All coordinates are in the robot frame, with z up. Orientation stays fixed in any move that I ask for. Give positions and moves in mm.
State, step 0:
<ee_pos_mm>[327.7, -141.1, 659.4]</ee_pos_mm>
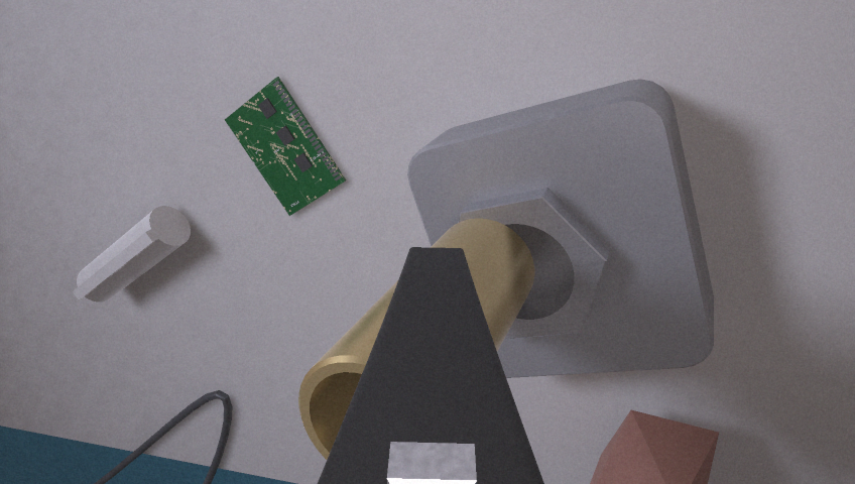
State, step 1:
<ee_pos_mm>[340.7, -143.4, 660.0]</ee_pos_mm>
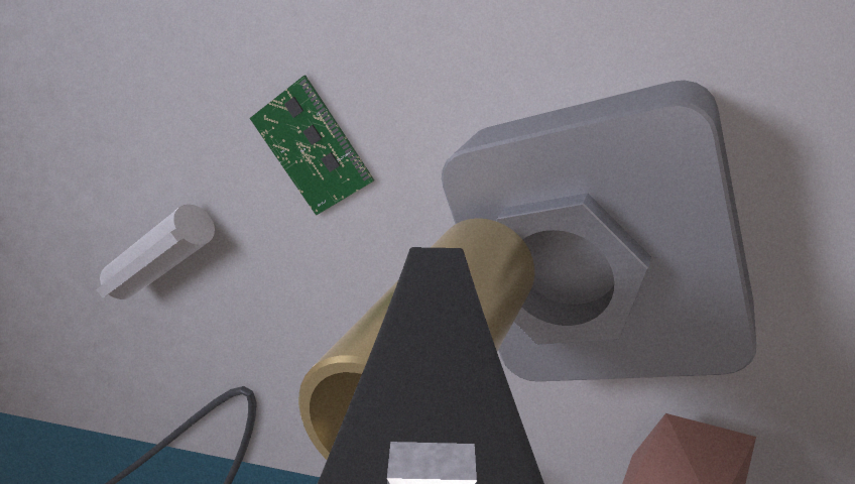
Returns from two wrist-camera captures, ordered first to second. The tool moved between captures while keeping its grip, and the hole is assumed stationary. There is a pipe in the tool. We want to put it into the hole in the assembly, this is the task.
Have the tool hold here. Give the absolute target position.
[340.7, -143.4, 660.0]
